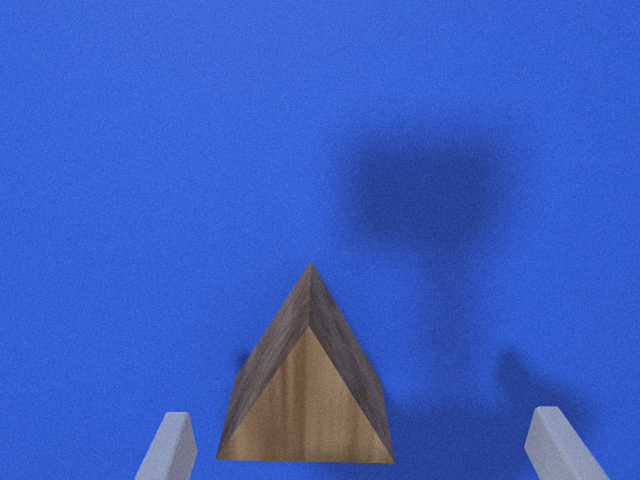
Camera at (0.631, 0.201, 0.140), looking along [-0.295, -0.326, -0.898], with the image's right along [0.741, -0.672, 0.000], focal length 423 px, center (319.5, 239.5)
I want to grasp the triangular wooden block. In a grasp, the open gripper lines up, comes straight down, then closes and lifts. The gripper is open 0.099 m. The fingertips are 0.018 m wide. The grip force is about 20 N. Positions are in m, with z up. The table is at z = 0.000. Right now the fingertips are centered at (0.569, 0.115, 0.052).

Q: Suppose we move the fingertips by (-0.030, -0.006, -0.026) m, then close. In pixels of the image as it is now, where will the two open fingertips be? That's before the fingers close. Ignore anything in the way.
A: (173, 421) and (437, 417)

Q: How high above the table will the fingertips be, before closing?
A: 0.027 m

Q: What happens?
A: It's held firmly, and lifts cleanly.

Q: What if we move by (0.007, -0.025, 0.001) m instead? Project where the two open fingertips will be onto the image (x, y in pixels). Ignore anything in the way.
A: (269, 469) and (592, 465)

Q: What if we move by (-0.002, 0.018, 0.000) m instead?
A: (140, 403) and (491, 398)
